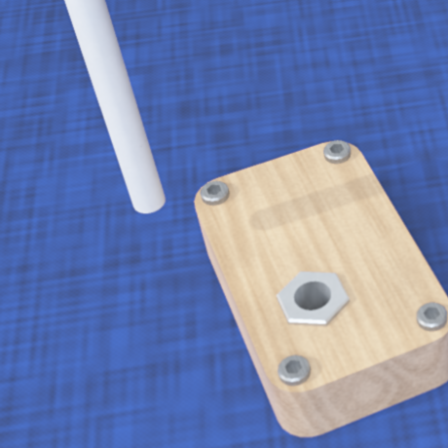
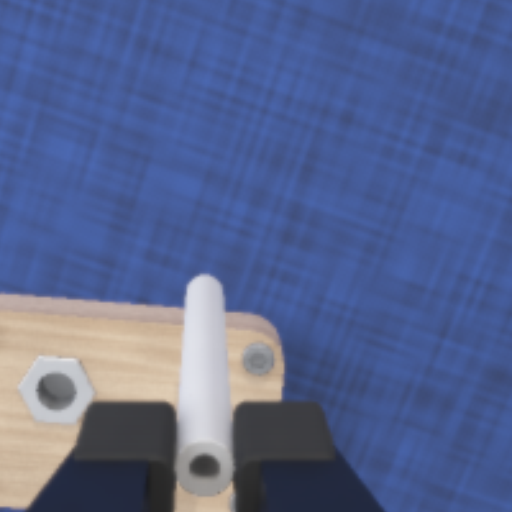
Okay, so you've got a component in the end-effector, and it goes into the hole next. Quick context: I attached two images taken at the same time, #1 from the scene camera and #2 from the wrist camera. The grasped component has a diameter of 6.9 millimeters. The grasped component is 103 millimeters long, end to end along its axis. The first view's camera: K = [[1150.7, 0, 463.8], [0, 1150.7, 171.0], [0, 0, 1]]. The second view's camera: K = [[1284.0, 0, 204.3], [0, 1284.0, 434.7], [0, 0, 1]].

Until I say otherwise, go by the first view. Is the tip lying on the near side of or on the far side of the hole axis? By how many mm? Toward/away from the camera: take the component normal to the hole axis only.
25.5 mm to the far side
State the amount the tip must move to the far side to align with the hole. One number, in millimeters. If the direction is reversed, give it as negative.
-25.5
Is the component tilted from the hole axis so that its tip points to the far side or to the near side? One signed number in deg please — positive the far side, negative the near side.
-0.8
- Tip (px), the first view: (149, 201)
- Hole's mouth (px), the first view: (312, 295)
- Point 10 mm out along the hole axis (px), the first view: (307, 266)
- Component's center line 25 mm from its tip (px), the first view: (122, 116)
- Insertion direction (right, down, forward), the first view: [0.02, 0.71, 0.71]
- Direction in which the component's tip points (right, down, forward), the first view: [0.03, 0.72, 0.70]
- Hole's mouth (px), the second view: (56, 391)
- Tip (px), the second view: (204, 293)
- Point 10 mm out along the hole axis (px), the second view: (50, 404)
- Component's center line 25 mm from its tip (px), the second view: (204, 321)
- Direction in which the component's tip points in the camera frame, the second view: [0.00, -0.30, 0.95]
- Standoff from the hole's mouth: 14.9 mm
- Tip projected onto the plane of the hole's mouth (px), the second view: (205, 279)
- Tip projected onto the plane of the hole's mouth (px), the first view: (163, 246)
